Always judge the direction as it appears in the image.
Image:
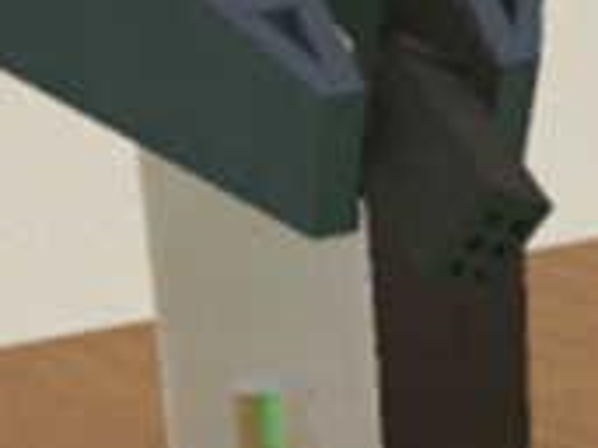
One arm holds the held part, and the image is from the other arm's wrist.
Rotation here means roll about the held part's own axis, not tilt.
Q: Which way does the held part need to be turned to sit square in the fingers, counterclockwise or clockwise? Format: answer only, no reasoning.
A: counterclockwise
